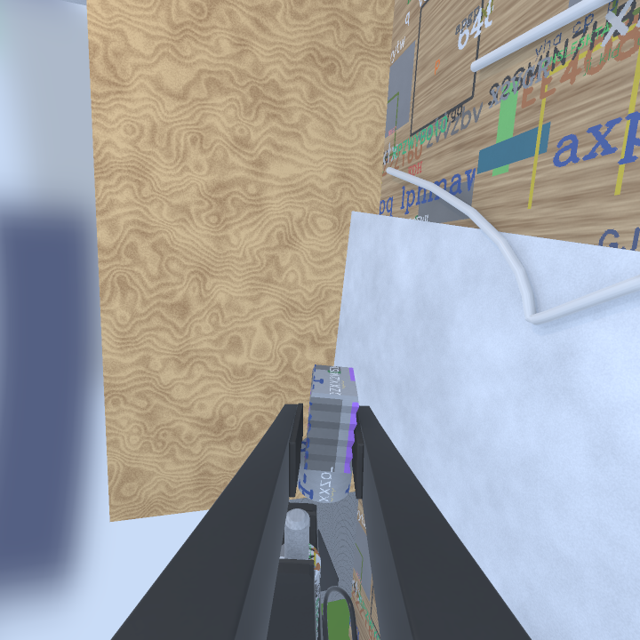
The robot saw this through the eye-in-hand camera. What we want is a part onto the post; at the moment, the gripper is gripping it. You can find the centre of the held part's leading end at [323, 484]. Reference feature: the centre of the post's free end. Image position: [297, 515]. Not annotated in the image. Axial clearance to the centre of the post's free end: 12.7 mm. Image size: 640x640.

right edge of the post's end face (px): [304, 515]
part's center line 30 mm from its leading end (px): [333, 389]
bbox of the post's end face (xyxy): [289, 508, 304, 521]
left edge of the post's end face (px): [289, 515]
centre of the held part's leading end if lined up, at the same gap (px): [297, 482]
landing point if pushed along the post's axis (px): [322, 516]
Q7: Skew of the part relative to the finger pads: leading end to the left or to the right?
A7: left
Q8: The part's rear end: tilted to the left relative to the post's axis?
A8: no
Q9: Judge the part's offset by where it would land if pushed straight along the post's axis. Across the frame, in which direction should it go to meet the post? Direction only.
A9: left
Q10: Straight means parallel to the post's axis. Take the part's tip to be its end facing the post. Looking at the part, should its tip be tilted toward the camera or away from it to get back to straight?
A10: away
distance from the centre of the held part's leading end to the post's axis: 7.5 mm
